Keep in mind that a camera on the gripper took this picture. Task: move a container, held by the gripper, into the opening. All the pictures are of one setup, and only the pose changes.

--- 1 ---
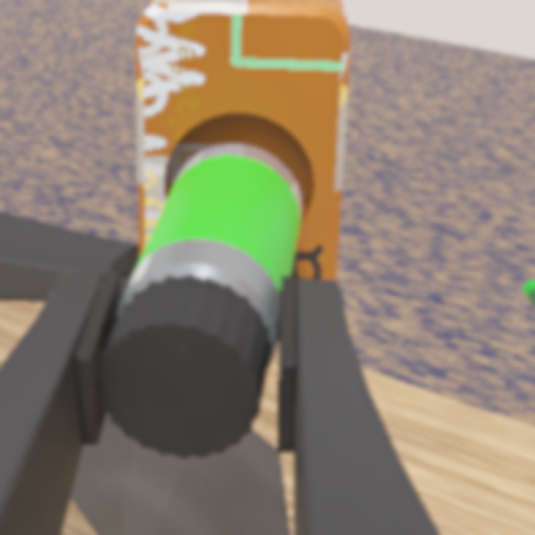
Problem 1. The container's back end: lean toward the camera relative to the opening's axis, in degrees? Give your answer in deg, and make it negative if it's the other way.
-5.0
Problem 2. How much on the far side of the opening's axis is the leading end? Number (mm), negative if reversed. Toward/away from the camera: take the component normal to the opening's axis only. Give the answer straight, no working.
2.1
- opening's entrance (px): [238, 184]
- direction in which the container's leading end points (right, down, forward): [0.07, -0.48, 0.87]
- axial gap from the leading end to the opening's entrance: 1.8 mm

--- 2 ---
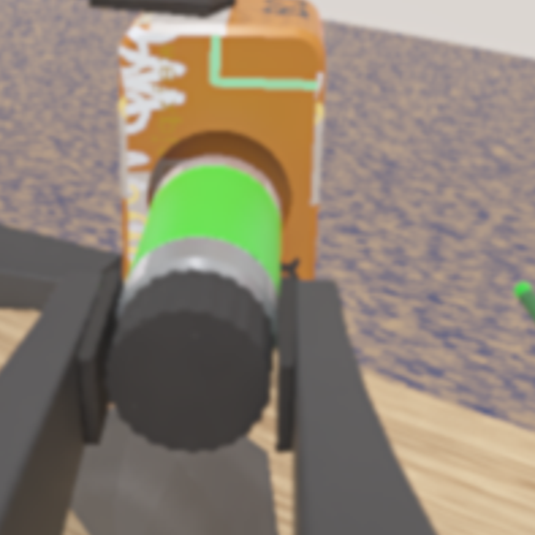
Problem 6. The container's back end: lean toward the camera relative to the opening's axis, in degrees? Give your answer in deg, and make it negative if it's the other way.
0.0
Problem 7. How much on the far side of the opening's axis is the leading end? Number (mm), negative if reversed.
0.0
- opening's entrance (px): [218, 199]
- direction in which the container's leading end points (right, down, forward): [-0.03, -0.42, 0.91]
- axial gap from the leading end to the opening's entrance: 6.6 mm

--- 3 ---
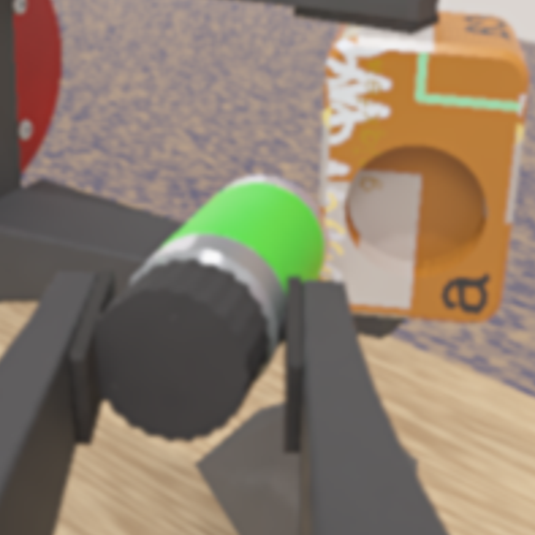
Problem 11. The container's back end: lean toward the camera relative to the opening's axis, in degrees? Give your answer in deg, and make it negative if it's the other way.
5.0
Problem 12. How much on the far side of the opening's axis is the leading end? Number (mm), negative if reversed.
5.3
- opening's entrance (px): [415, 212]
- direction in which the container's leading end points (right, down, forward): [0.18, -0.32, 0.93]
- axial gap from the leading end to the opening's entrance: 12.4 mm

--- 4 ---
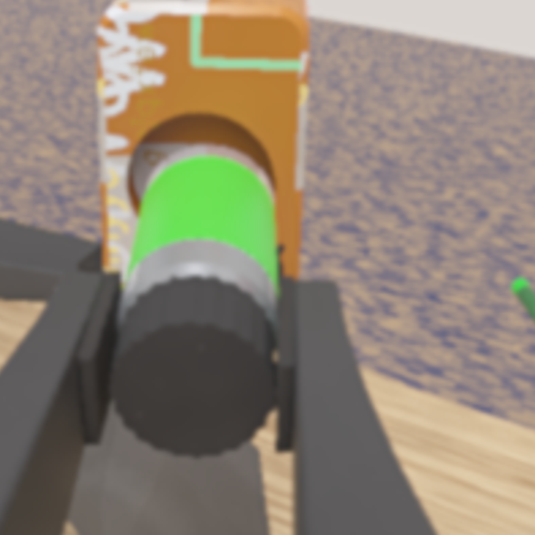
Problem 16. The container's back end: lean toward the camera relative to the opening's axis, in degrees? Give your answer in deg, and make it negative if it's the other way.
-3.2
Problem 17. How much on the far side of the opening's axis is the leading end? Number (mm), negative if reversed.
1.8
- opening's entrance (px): [200, 184]
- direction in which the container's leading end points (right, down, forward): [-0.06, -0.48, 0.88]
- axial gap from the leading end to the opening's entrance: 2.4 mm
